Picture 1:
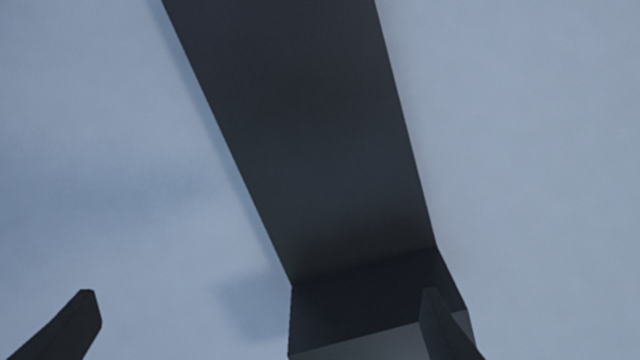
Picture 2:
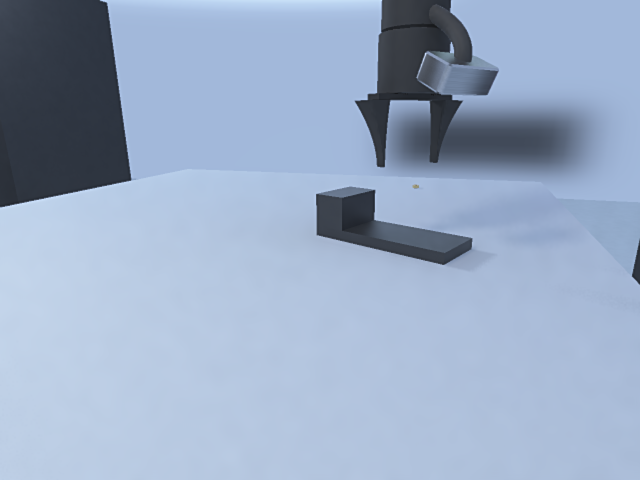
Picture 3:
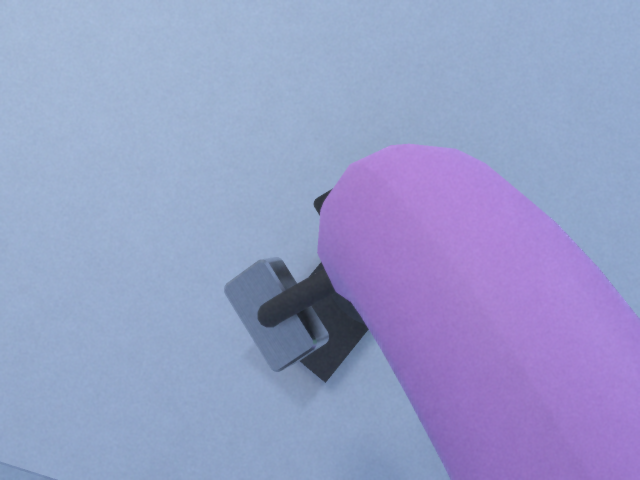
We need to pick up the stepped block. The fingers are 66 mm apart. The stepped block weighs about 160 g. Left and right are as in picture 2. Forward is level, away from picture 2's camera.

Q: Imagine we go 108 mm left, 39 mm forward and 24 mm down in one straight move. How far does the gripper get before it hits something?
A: All the way
